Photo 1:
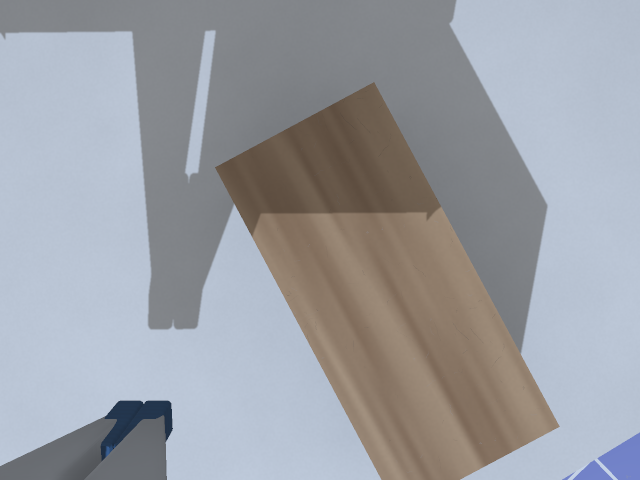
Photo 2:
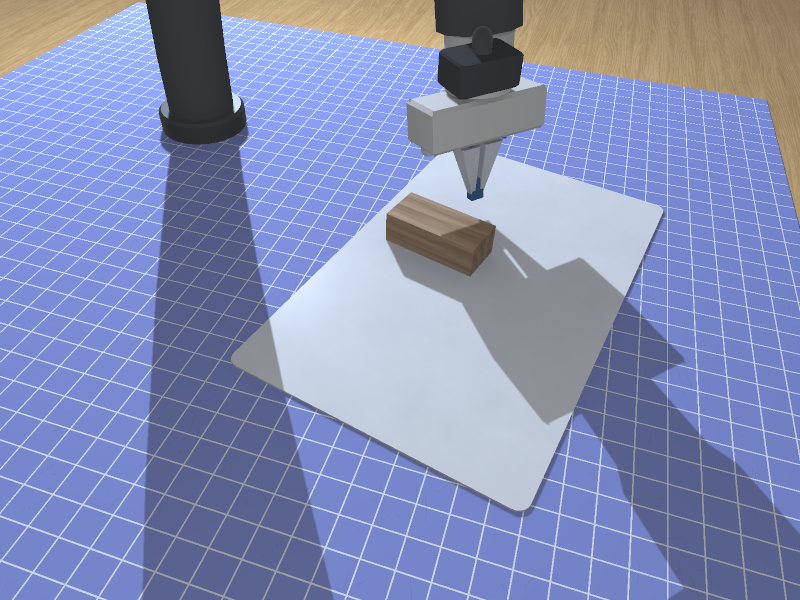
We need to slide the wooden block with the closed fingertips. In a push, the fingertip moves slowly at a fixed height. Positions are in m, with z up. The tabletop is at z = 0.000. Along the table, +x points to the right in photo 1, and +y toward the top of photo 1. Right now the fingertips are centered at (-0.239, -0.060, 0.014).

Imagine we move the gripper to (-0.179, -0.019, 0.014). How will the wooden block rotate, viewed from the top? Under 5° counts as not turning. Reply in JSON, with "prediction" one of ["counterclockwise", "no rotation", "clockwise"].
{"prediction": "clockwise"}

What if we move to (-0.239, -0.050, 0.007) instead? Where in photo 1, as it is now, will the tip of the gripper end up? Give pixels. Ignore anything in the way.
(154, 365)

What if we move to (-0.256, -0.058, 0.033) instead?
(29, 432)

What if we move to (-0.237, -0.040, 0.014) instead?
(151, 330)

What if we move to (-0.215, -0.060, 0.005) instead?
(247, 405)

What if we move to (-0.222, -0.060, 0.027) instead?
(200, 434)
